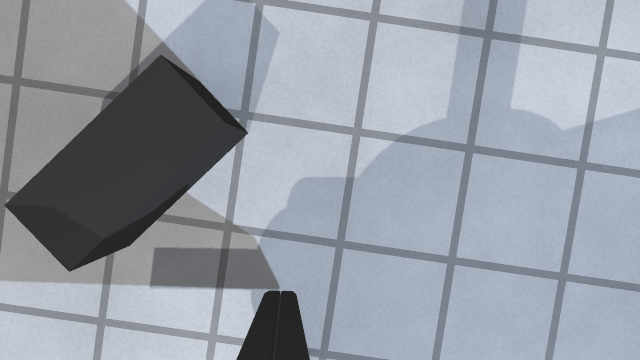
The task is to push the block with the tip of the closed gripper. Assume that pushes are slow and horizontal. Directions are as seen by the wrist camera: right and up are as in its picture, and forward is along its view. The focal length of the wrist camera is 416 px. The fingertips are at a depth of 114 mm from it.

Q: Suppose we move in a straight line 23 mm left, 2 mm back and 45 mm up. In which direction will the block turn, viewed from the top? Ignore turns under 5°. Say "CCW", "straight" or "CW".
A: CCW
